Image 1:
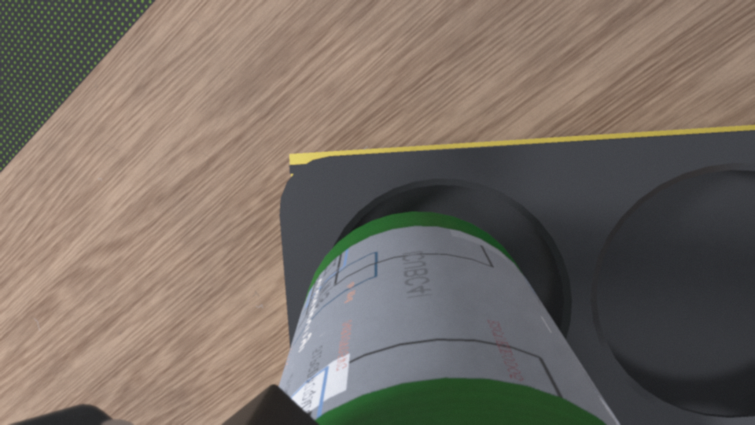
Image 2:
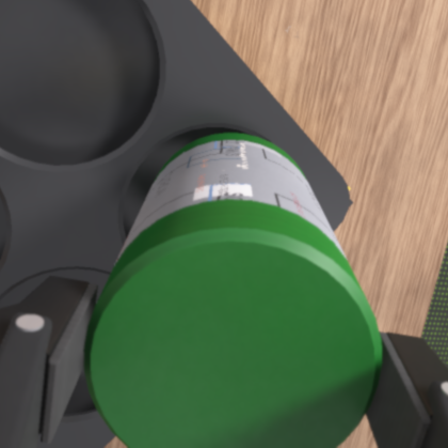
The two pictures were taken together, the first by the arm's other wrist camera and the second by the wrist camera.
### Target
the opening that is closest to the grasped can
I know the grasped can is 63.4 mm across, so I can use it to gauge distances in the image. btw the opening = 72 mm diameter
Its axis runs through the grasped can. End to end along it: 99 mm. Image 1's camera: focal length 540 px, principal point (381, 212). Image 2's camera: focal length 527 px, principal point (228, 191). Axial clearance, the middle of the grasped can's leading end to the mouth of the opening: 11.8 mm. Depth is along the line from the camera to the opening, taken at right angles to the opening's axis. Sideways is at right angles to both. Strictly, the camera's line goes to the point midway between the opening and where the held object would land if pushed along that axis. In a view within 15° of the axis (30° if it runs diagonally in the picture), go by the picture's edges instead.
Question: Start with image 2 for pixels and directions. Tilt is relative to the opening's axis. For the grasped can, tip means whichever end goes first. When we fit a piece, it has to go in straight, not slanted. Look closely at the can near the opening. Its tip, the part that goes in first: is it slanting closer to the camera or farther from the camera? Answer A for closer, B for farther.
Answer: B
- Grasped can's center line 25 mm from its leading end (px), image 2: (231, 237)
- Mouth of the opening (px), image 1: (442, 302)
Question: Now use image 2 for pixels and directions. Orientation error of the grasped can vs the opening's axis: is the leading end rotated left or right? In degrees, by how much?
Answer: 11° right
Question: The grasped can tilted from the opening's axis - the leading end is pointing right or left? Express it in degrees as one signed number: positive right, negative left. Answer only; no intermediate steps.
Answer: 11
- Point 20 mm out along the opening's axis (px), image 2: (223, 234)
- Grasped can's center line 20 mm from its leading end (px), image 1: (421, 352)
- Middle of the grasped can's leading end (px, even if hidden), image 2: (230, 212)
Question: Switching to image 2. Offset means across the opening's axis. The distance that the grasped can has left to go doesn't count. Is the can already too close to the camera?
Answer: Yes
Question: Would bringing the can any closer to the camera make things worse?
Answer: Yes
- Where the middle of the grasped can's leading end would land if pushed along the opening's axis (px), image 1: (420, 304)
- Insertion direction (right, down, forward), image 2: [-0.23, -0.32, 0.92]
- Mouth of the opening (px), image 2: (212, 214)
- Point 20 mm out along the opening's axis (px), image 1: (438, 322)
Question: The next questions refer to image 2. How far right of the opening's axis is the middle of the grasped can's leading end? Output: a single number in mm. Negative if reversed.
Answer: 7
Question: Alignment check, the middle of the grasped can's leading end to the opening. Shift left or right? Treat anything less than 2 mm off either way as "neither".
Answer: Left
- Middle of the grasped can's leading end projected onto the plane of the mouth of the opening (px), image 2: (223, 202)
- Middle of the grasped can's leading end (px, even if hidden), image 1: (416, 315)
